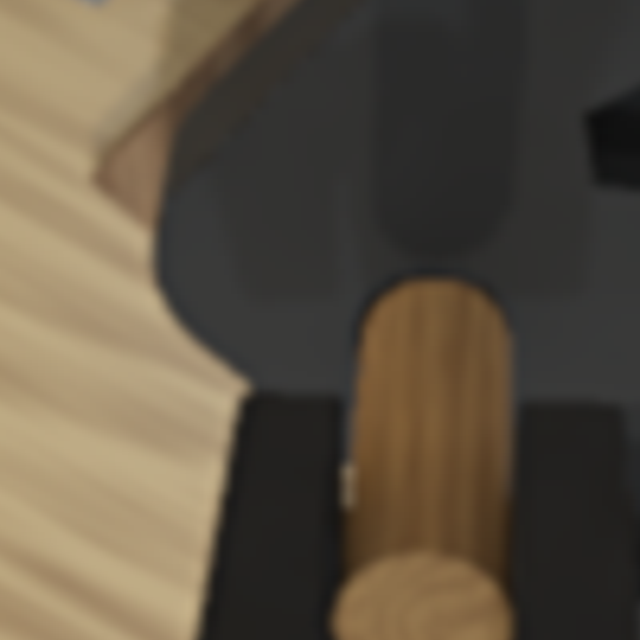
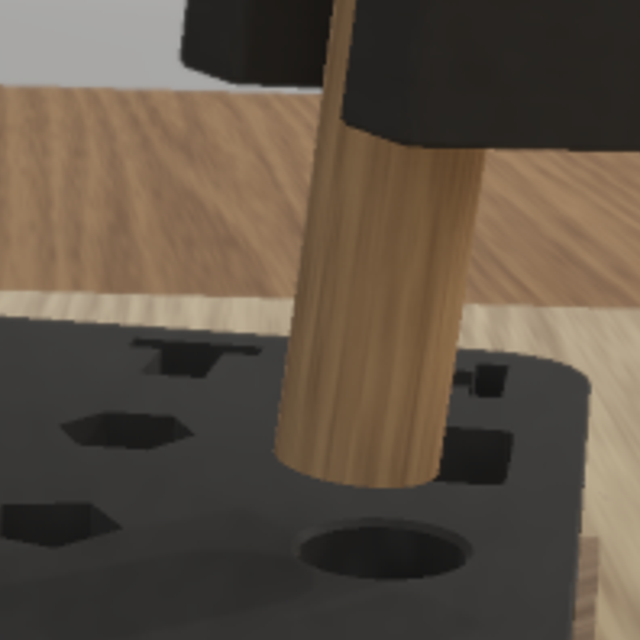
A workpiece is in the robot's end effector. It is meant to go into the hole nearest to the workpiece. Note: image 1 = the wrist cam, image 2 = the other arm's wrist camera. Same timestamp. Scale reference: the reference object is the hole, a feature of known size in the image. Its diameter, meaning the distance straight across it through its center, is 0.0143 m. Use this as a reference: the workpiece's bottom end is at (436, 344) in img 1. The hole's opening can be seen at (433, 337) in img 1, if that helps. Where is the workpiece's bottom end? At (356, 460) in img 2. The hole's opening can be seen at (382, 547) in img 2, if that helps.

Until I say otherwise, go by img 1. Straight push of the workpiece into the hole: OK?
No. Swing the workpiece's tail end 4° to the right and 4° nearer to the camera, pivoting on its tip. Move the workpiece 3 mm further from the camera. Then push it straight in.
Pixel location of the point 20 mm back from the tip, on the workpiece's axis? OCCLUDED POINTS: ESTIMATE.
(430, 456)
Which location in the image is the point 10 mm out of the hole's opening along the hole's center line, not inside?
(437, 382)
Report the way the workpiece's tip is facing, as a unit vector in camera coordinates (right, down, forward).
[0.03, -0.57, 0.82]
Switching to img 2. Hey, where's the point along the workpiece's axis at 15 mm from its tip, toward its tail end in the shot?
(381, 285)
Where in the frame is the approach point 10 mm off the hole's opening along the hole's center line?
(387, 434)
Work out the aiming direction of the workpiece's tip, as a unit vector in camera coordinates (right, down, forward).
[-0.15, 0.96, 0.22]
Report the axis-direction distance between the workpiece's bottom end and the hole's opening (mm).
8
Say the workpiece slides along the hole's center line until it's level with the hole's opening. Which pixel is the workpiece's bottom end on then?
(352, 554)
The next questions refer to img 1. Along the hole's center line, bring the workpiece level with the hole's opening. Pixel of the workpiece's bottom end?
(432, 308)
